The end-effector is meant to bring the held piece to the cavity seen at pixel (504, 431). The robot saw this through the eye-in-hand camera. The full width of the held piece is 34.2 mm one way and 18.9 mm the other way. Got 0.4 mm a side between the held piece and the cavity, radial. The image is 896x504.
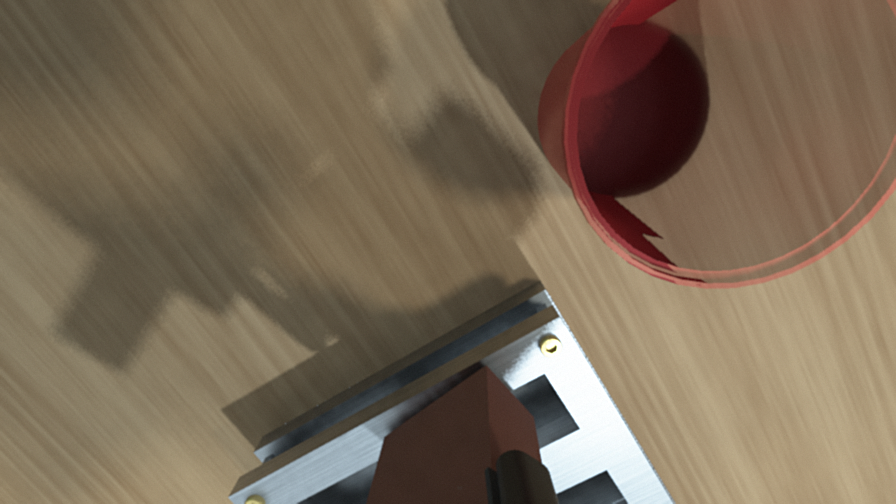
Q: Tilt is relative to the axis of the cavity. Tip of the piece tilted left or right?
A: Right
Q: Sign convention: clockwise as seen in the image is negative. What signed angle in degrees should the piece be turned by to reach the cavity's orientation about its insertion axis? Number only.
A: -8
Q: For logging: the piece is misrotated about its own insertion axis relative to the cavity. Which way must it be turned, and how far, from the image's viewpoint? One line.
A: clockwise 8 degrees
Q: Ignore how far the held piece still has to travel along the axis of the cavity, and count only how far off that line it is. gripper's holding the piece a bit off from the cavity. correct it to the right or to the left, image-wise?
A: to the right
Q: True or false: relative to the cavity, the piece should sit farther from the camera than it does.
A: True
